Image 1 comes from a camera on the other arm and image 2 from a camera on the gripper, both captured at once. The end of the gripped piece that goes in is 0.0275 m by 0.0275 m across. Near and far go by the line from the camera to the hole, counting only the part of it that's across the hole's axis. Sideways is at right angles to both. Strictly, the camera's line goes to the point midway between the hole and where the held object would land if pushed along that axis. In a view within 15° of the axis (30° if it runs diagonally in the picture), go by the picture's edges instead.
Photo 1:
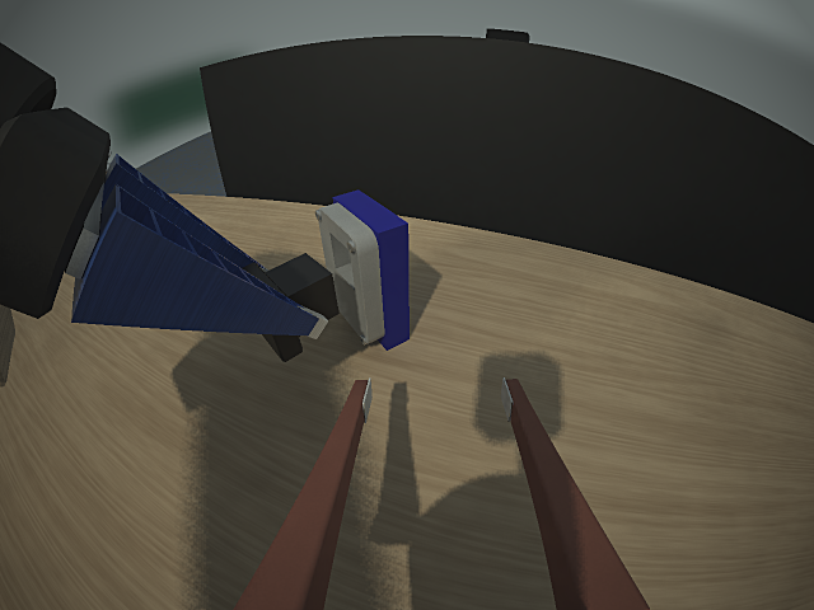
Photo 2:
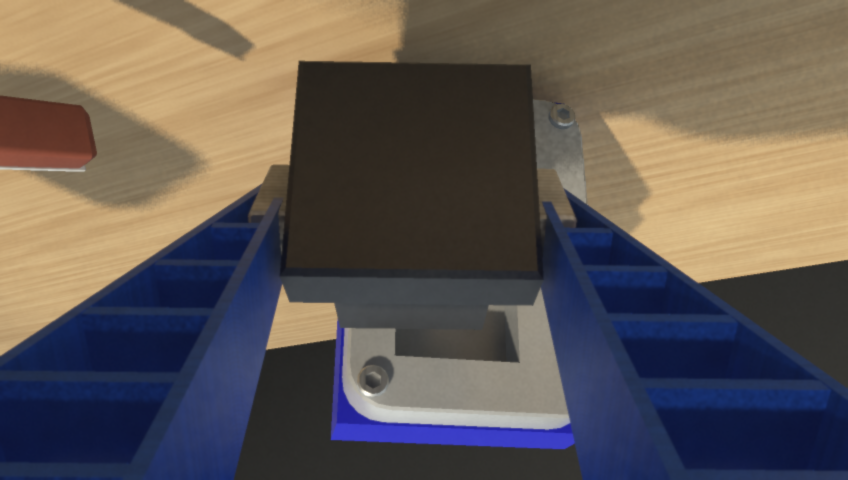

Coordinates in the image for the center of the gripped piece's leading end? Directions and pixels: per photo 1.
(322, 283)
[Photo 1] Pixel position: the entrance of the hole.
(342, 261)
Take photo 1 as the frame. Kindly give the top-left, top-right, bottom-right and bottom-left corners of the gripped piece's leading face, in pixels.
(305, 252), (332, 273), (339, 313), (313, 291)
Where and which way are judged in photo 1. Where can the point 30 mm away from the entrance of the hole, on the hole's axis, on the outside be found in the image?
(295, 278)
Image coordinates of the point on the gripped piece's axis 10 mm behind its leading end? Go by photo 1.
(307, 291)
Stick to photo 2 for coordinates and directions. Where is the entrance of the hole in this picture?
(457, 299)
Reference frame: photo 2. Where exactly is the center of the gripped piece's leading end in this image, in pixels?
(412, 263)
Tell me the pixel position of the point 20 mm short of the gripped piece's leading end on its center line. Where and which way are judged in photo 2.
(412, 219)
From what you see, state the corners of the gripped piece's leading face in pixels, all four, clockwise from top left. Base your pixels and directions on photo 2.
(346, 201), (479, 203), (482, 329), (340, 328)
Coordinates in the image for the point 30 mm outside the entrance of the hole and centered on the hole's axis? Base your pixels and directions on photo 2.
(490, 244)
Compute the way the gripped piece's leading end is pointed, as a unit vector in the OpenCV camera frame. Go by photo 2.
[-0.02, 0.42, 0.91]
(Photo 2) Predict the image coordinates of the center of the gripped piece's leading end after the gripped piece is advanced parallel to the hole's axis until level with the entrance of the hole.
(398, 296)
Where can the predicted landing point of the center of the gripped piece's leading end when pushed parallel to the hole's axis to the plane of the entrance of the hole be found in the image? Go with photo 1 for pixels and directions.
(352, 271)
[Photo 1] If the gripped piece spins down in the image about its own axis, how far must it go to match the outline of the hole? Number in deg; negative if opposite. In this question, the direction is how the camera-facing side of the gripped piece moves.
0
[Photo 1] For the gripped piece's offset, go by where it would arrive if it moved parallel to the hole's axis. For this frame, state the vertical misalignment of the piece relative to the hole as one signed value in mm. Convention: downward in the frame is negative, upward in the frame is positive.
-7.7 mm
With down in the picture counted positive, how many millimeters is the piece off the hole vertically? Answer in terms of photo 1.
7.7 mm
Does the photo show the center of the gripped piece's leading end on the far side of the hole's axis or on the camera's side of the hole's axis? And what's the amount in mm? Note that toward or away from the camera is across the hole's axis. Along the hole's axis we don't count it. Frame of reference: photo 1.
Camera's side, 10.8 mm
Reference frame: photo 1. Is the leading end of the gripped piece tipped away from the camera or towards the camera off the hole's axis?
Away
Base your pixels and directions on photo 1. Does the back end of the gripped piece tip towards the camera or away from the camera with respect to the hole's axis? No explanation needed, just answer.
Towards
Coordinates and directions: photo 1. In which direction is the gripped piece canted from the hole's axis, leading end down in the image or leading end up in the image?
Up
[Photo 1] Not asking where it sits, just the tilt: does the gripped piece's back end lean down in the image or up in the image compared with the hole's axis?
Down
